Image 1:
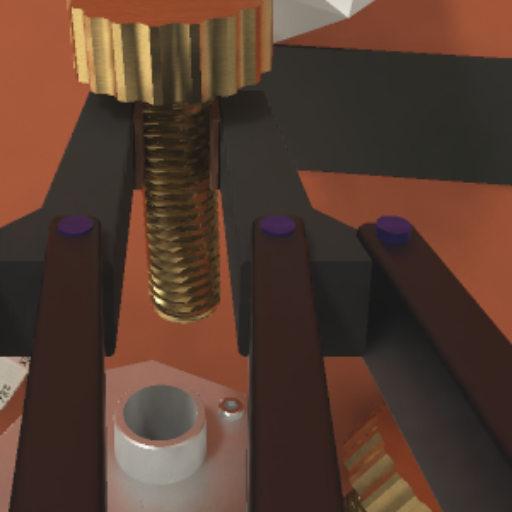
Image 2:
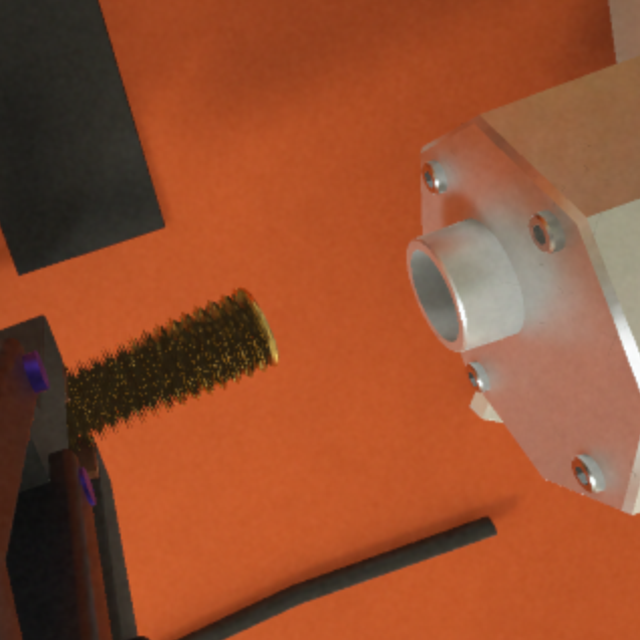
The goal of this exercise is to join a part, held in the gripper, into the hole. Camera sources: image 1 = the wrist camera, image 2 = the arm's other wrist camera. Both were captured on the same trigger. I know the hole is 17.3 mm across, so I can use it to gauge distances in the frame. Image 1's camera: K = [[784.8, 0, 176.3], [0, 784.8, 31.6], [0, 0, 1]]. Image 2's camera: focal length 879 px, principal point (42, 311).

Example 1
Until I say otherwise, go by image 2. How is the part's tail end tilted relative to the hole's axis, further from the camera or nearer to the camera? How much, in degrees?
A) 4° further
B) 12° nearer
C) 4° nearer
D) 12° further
C
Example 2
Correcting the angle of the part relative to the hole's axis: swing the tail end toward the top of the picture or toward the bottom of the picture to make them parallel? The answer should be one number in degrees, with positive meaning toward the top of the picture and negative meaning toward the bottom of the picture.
+4
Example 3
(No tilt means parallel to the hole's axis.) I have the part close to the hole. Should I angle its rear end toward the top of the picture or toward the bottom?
Top
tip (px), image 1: (185, 299)
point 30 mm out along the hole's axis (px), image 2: (270, 353)
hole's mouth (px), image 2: (433, 296)
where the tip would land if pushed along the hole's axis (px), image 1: (184, 412)
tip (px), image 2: (260, 325)
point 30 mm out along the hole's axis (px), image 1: (159, 299)
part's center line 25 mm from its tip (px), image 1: (180, 203)
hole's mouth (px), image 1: (160, 411)
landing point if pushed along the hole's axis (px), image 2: (426, 266)
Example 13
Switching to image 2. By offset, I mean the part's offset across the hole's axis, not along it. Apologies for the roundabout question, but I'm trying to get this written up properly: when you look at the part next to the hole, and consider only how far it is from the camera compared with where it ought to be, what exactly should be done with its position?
Move it farther from the camera
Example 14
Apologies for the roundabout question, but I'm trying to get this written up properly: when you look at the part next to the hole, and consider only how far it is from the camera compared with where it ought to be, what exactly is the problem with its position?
It's too close to the camera
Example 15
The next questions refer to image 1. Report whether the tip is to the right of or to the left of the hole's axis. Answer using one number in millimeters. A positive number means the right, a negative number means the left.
+5.7
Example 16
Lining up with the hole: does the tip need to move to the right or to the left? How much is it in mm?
5.7 mm left
